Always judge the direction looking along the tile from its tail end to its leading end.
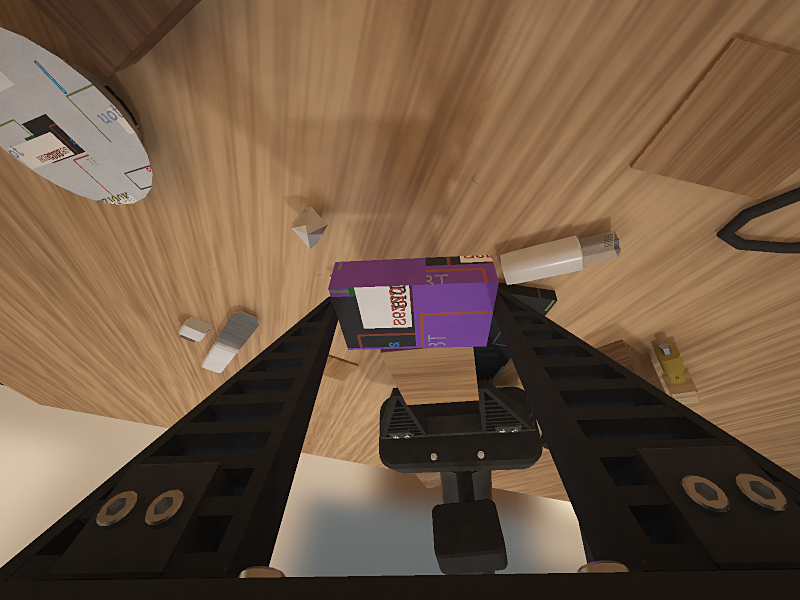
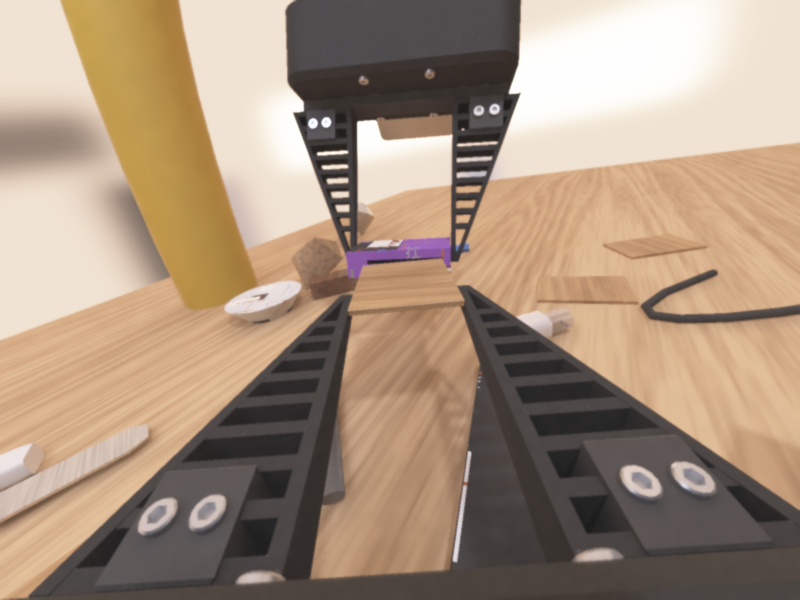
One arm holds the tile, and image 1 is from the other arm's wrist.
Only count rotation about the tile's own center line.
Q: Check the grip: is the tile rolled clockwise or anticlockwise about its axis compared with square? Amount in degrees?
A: 0°
